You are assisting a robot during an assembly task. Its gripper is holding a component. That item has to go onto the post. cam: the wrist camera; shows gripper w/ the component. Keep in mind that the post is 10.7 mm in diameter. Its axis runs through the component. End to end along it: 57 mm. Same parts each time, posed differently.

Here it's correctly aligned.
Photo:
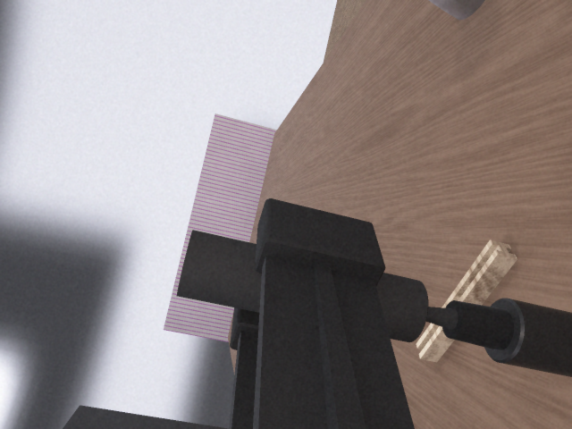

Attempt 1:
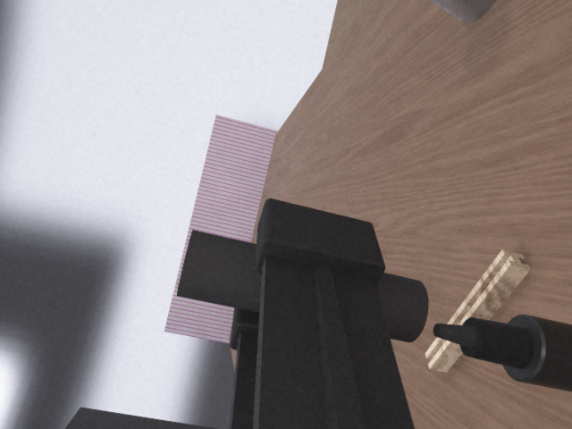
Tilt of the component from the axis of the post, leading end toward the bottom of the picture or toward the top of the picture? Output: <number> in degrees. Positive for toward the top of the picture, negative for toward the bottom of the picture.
0

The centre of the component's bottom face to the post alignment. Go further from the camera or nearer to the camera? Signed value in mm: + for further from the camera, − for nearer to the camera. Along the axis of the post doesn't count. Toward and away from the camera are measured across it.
-3.4

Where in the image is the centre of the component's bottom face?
[413, 311]

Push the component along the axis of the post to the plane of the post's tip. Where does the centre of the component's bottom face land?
[431, 314]

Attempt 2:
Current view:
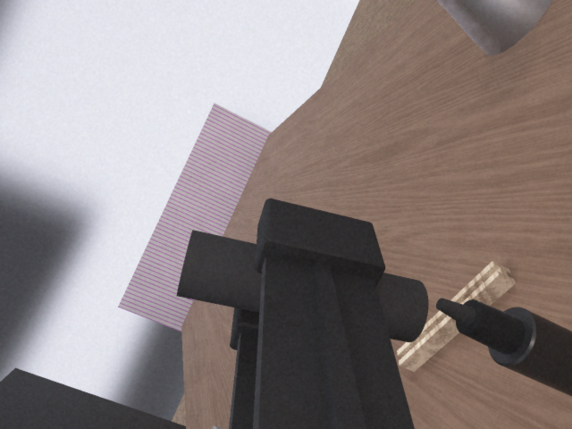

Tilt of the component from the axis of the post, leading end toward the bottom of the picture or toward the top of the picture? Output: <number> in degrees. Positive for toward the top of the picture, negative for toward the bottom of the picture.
11

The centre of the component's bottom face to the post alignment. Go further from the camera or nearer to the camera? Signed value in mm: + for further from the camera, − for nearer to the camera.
2.7

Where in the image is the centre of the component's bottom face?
[413, 311]

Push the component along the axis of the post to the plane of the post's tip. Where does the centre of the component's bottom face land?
[438, 322]

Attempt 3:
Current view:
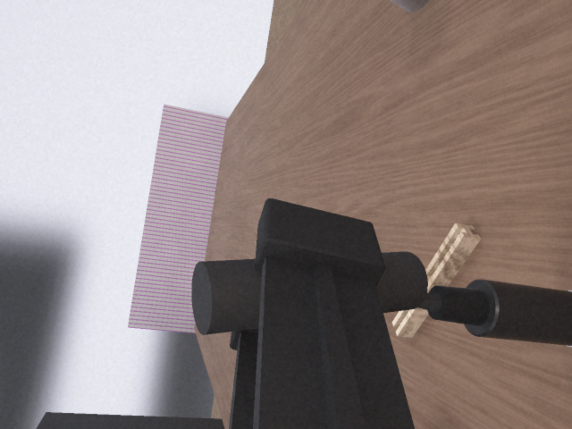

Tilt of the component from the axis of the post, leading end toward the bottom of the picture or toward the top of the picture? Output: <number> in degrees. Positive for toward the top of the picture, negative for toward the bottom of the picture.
10

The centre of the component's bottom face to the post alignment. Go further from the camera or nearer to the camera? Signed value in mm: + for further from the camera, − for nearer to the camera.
3.9

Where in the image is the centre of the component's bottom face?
[408, 280]

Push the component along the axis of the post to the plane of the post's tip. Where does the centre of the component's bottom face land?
[416, 281]

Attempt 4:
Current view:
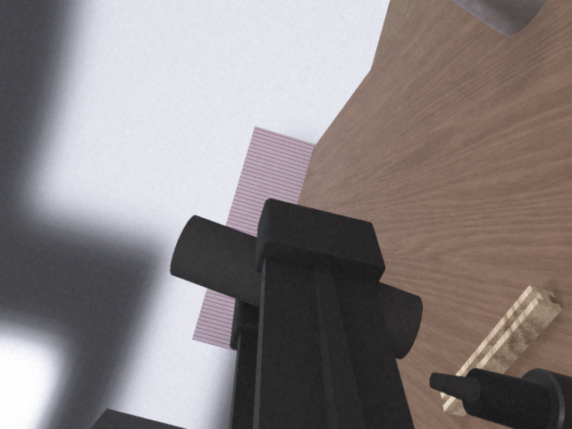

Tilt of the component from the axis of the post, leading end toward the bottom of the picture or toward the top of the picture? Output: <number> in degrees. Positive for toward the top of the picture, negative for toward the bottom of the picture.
-5

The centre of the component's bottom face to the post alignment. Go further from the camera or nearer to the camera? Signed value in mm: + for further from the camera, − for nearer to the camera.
-11.8

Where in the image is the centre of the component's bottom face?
[409, 327]

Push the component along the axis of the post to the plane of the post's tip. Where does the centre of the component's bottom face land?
[419, 330]

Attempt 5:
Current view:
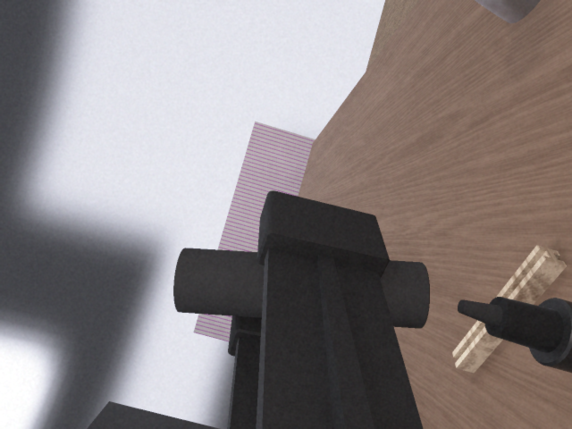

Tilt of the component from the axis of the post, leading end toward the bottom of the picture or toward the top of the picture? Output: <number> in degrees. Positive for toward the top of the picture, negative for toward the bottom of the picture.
12

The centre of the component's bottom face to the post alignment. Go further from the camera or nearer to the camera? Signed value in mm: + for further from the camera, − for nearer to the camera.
0.1

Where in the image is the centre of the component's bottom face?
[421, 295]

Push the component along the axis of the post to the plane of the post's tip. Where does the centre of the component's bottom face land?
[461, 306]

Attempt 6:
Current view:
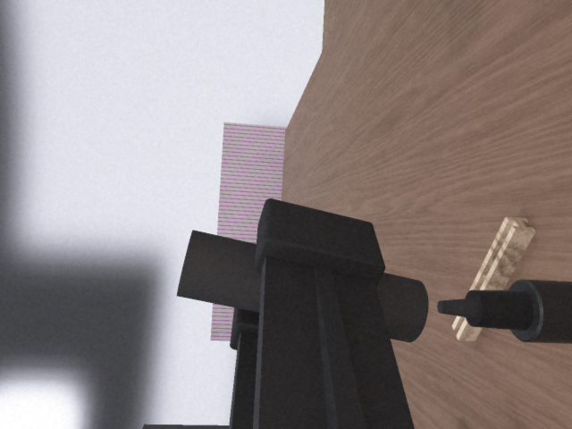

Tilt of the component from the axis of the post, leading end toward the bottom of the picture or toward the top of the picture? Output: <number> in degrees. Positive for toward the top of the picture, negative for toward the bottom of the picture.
-9

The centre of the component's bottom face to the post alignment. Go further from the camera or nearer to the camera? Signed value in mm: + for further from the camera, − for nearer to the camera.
5.2

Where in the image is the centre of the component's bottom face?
[413, 311]

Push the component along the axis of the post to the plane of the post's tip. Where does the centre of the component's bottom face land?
[449, 312]

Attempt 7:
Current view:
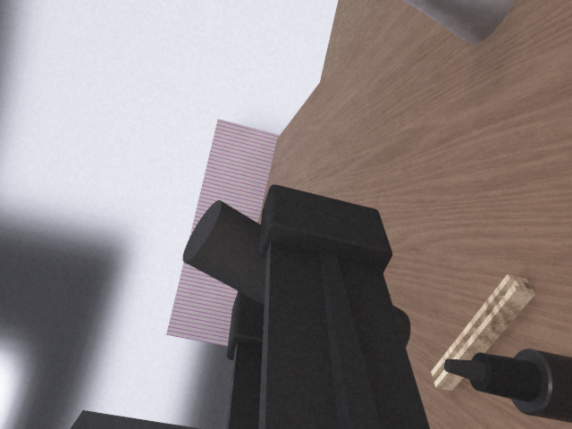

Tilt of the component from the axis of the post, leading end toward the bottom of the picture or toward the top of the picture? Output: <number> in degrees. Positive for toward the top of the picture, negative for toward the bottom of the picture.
-14

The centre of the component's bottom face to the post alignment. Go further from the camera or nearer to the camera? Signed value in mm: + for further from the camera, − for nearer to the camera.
-5.4

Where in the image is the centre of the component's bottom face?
[388, 337]

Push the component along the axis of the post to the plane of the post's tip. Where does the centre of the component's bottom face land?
[438, 347]
